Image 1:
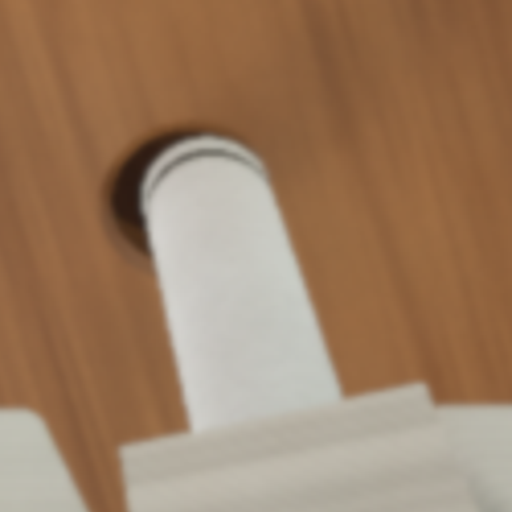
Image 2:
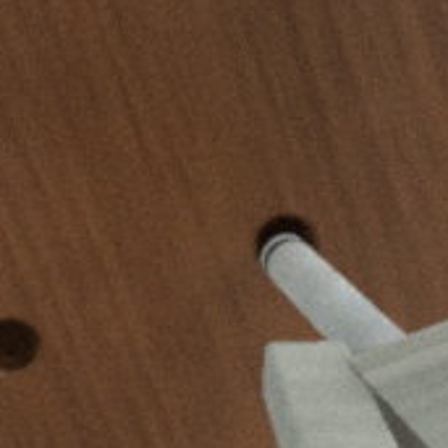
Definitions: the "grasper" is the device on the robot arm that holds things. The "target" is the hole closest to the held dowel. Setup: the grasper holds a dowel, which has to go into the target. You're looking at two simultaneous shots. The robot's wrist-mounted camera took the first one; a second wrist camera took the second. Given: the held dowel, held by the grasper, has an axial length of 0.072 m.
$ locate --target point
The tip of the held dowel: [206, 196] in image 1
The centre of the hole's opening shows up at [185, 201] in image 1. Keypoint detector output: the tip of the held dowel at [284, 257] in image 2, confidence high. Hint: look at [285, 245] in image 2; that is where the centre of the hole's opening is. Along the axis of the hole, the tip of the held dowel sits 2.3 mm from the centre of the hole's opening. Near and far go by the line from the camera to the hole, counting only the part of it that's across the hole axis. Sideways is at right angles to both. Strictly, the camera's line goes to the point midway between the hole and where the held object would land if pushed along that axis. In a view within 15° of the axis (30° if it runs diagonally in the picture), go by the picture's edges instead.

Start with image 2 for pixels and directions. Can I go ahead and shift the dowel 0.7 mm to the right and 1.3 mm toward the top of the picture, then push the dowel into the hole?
No. Swing the dowel's back end 5 degrees to the left, pivoting on its leading end. Then make that move, and push it straight in.
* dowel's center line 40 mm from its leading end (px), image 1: [282, 472]
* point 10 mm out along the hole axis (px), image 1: [216, 257]
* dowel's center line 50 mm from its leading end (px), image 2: [422, 395]
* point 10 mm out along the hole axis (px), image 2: [300, 265]
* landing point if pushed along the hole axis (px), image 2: [281, 252]
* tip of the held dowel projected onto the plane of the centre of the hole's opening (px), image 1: [199, 183]
